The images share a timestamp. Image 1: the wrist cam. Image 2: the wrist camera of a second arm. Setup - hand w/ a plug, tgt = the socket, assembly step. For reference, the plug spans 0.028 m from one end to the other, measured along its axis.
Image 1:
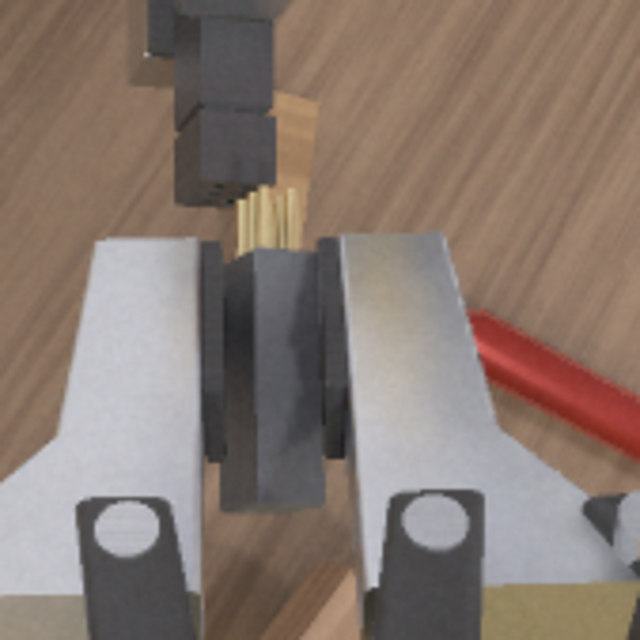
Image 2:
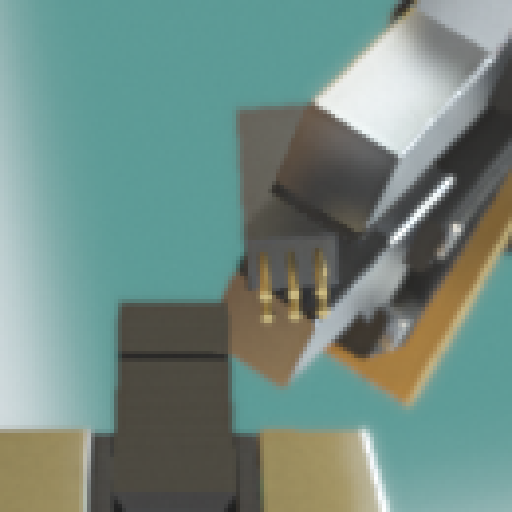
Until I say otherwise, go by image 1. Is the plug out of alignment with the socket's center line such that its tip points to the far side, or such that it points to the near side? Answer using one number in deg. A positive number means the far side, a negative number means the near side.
0

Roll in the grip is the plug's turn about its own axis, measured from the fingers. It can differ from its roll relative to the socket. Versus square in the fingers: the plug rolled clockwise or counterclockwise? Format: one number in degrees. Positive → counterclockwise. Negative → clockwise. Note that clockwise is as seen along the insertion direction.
-23

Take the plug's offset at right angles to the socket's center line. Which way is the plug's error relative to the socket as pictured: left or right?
Right

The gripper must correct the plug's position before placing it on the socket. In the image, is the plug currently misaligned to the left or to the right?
To the right

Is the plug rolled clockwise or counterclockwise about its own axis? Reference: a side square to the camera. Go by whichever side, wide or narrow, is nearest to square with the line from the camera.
Clockwise

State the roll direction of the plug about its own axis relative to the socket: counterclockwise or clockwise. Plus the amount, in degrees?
6° clockwise

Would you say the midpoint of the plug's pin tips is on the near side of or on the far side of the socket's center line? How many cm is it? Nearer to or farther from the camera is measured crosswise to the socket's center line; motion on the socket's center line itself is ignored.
1.05 cm to the near side
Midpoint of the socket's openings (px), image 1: (224, 195)
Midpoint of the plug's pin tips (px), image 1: (266, 195)
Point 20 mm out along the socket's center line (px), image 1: (226, 403)
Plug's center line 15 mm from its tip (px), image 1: (269, 361)
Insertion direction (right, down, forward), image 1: [-0.01, -0.97, 0.26]
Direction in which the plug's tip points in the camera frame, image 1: [-0.01, -0.97, 0.26]
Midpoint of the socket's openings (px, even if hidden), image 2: (172, 331)
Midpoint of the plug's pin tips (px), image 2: (294, 305)
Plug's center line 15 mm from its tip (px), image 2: (286, 204)
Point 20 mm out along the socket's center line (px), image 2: (171, 196)
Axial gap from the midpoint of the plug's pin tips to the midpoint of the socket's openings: 0.29 cm
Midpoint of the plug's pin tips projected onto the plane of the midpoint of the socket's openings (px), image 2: (296, 326)
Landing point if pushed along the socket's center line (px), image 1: (266, 164)
